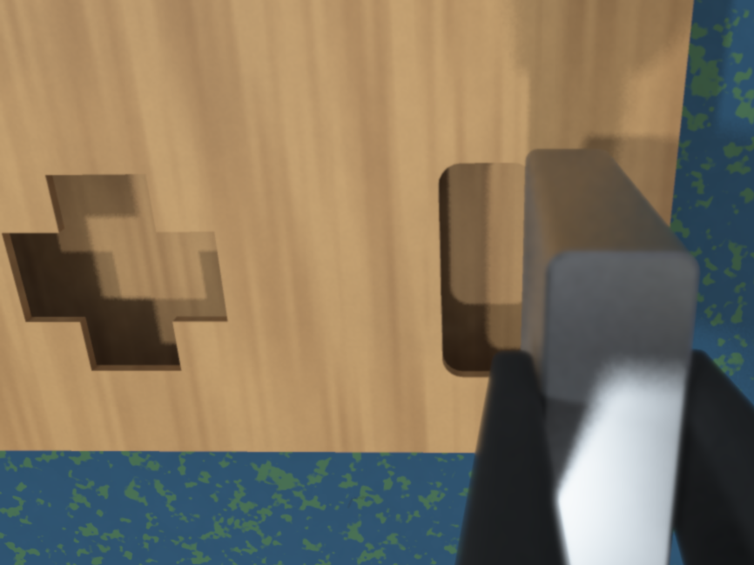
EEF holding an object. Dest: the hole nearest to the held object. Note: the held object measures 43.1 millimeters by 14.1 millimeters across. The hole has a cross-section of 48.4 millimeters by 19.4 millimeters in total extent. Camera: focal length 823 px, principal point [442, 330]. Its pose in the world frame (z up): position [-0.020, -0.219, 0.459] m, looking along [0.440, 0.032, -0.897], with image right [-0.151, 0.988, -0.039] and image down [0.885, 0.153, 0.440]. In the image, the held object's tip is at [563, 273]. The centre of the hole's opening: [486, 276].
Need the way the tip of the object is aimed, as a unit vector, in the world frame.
[0.09, 0.04, -1.00]
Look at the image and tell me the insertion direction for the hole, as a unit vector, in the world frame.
[0.00, 0.00, -1.00]
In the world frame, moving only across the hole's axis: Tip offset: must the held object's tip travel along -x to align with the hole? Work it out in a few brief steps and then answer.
Move right ≈ -14.5 mm, along [-0.30, 0.95, 0.00]
Move farther from the camera ≈ 9.4 mm, along [0.95, 0.30, 0.00]
x: -14.5 × -0.3 + 9.4 × 0.95 = 13.3 mm
Final answer: no
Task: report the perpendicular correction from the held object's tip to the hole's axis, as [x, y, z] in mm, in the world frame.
[13.4, -11.0, 0.0]
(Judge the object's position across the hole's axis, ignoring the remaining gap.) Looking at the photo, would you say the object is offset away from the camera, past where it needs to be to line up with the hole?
No
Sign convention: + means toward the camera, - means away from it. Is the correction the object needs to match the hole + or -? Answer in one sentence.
The correction is -.
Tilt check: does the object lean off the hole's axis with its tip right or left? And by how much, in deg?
right, 1°
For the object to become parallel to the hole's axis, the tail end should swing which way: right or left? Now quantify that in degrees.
right, 1°
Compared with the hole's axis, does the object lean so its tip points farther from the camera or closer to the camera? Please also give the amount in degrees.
farther, 6°
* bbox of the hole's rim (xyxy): [437, 162, 536, 377]
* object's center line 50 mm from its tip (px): [593, 396]
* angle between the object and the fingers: 9°
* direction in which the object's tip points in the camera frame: [0.06, -0.35, 0.93]
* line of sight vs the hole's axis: 22°
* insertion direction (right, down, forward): [0.04, -0.44, 0.90]
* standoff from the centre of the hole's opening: 26.3 mm
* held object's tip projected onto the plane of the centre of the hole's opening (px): [551, 224]
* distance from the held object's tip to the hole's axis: 17.3 mm
